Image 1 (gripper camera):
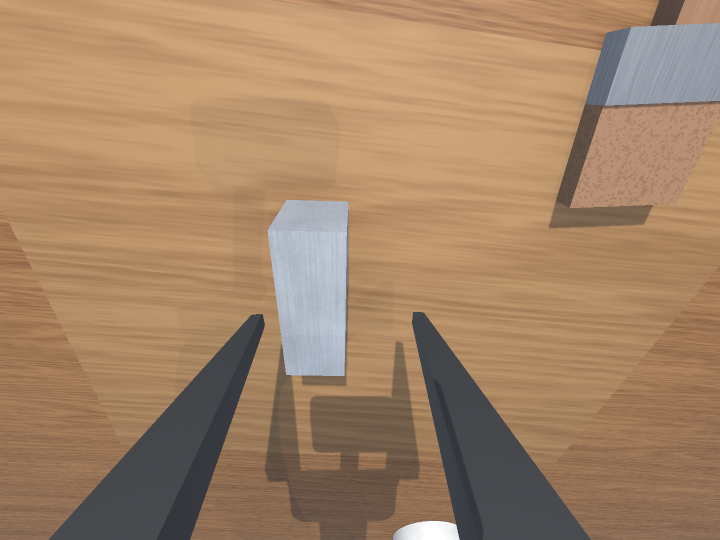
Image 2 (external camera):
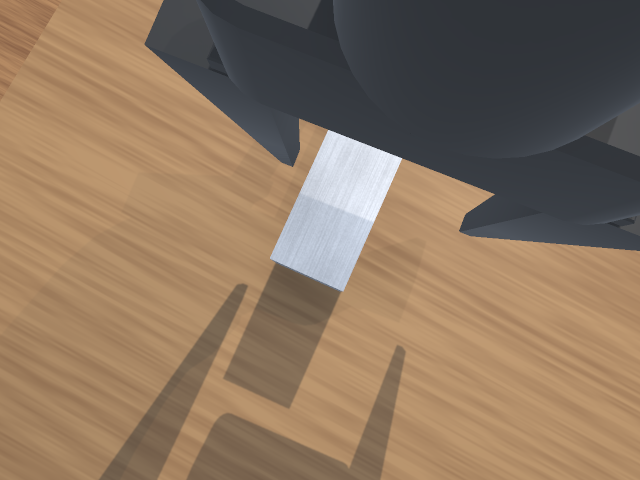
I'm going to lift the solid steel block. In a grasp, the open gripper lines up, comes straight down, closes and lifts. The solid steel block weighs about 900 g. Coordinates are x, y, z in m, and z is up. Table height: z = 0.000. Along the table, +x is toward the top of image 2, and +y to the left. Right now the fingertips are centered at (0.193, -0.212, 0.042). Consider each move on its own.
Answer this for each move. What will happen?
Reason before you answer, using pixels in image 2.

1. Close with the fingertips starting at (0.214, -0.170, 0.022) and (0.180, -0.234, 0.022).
Open fingertips: (280, 150) and (423, 227)
Their height above the table: 0.022 m
Way in: clear.
The fingers overlap it by 0.018 m from their tips.
Width at the pads: 0.033 m
Once gripped, the pads press on it head-on.
Weight: about 900 g
Center of mass: (347, 186), 0.001 m horizontally from the middle of where it's gripped
The pads can hold that.
Answer: It's held firmly, and lifts cleanly.

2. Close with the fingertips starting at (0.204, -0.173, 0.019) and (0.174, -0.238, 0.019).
Open fingertips: (285, 174) and (433, 240)
Their height above the table: 0.019 m
Way in: clear.
The fingers overlap it by 0.021 m from their tips.
Width at the pads: 0.032 m
Once gripped, the pads press on it head-on.
Weight: about 900 g
Center of mass: (347, 186), 0.007 m horizontally from the middle of where it's gripped
The pads can hold that.
Answer: It's held firmly, and lifts cleanly.

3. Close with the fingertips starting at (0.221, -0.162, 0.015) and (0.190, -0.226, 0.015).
Open fingertips: (261, 139) and (404, 207)
Their height above the table: 0.015 m
Way in: clear.
The fingers overlap it by 0.025 m from their tips.
Width at the pads: 0.032 m
Once gripped, the pads press on it head-on.
Weight: about 900 g
Center of mass: (347, 186), 0.003 m horizontally from the middle of where it's gripped
The pads can hold that.
Answer: It's held firmly, and lifts cleanly.

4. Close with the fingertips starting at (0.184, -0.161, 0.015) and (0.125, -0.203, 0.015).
Open fingertips: (259, 220) and (353, 352)
Their height above the table: 0.015 m
Way in: clear.
The fingers overlap it by 0.025 m from their tips.
They meet a corner or a slope.
That's too steep for friction to hold.
Answer: It slips out as the fingers close.

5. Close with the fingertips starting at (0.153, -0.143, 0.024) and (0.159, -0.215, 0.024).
Open fingertips: (216, 288) and (382, 275)
Their height above the table: 0.024 m
Way in: clear.
The fingers overlap it by 0.016 m from their tips.
They meet a corner or a slope.
That's too steep for friction to hold.
Answer: It slips out as the fingers close.

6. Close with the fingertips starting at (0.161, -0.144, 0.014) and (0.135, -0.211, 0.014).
Open fingertips: (222, 269) and (372, 329)
Their height above the table: 0.014 m
Way in: clear.
Between the pads: nothing. They close 0.006 m to the side of it.
Answer: The fingers miss it, and close on air.

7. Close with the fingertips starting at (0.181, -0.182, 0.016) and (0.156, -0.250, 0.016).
Open fingertips: (307, 226) and (459, 281)
Their height above the table: 0.016 m
Way in: a finger hits the solid steel block at (303, 227).
Answer: A finger hits the solid steel block on the way in.
